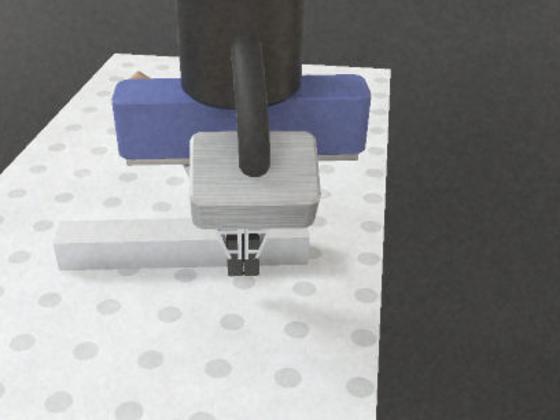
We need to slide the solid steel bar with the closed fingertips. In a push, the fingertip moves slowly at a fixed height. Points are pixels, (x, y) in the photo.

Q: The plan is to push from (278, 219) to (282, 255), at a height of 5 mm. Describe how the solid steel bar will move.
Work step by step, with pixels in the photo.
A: In the photo, it goes mostly down.
The center of mass is at (183, 242). Projected to the push's height, it's at (184, 250).
The push's line passes right of the center of mass.
Pushing down, right of the center of mass, turns it clockwise.
Answer: It slides, and turns clockwise by about 15° (seen from above).
